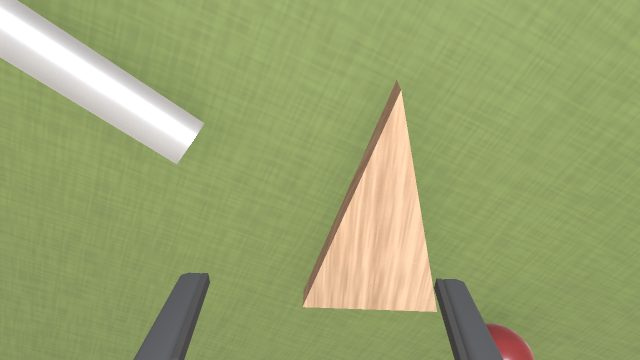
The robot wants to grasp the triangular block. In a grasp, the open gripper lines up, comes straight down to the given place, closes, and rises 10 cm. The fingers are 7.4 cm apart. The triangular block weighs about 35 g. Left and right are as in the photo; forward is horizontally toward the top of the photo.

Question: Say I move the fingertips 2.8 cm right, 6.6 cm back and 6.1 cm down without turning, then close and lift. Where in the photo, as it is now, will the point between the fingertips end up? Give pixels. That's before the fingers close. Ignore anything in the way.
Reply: (374, 283)

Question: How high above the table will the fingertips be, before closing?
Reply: 0.8 cm

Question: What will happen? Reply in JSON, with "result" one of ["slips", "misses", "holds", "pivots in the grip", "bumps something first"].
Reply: {"result": "holds"}
